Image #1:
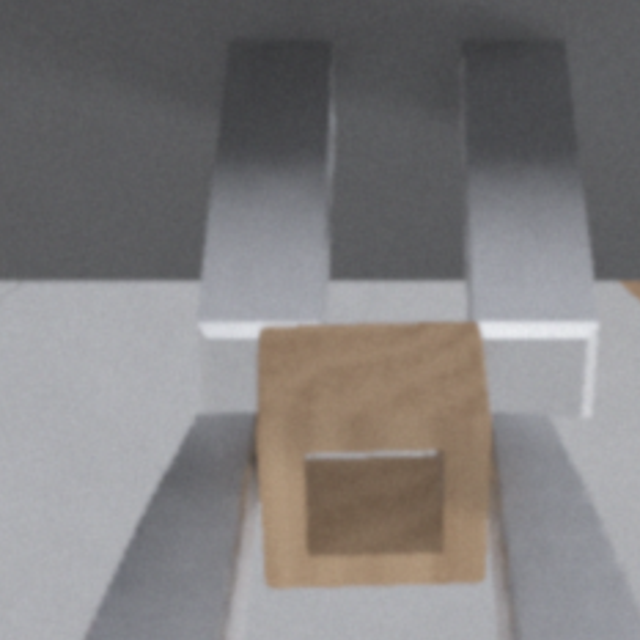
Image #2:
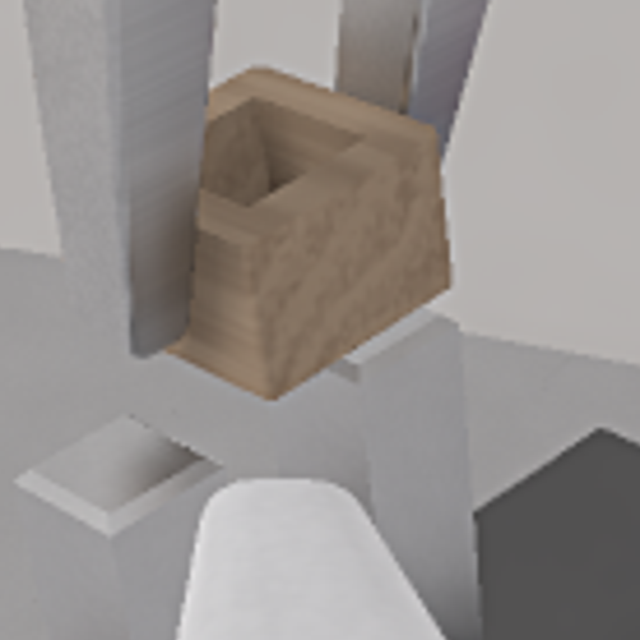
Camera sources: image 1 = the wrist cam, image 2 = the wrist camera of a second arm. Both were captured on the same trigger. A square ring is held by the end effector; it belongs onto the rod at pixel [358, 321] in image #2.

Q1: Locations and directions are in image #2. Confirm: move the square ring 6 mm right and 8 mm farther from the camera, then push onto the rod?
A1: Yes. It's already straight, so go ahead.
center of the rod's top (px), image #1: (260, 377)
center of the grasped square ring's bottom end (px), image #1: (370, 406)
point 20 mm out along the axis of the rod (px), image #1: (248, 541)
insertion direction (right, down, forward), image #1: [0.00, -0.66, 0.75]
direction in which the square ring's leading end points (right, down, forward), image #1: [-0.04, -0.66, 0.75]
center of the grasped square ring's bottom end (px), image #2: (277, 304)
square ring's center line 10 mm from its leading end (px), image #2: (255, 173)
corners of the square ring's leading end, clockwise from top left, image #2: (97, 322), (281, 213), (459, 285), (271, 406)
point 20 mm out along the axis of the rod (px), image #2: (331, 63)
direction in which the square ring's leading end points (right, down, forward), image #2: [0.11, 0.75, 0.65]
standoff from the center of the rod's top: 7 mm
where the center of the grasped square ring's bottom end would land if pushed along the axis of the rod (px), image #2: (287, 386)
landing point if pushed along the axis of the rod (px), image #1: (371, 355)
